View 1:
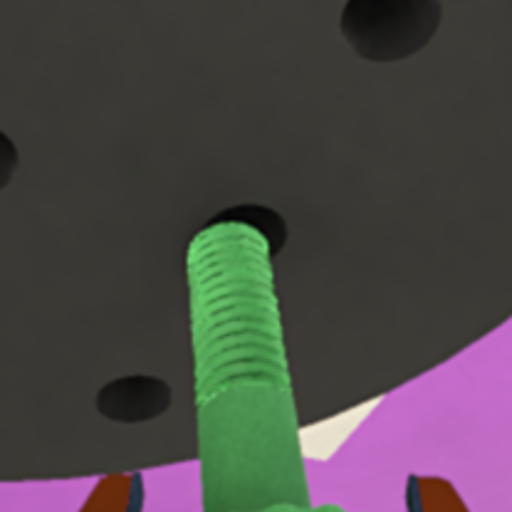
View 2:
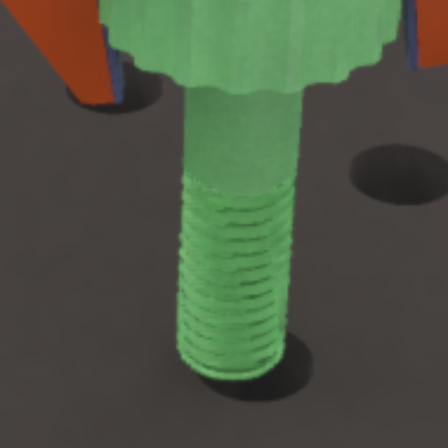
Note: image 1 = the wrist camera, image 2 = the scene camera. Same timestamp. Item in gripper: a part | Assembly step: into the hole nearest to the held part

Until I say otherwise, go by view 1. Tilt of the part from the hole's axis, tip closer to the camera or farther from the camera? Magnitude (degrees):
0.0 degrees
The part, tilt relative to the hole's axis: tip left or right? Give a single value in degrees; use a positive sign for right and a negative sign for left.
0.0
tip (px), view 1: (227, 249)
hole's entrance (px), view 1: (244, 237)
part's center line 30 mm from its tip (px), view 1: (250, 454)
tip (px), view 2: (229, 348)
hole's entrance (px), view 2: (253, 361)
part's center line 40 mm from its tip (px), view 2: (246, 36)
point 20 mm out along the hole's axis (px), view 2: (263, 217)
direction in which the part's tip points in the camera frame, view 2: [0.03, 0.78, 0.62]
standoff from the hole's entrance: 2.0 mm
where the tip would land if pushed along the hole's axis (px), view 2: (229, 361)
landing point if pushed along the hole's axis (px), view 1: (226, 239)
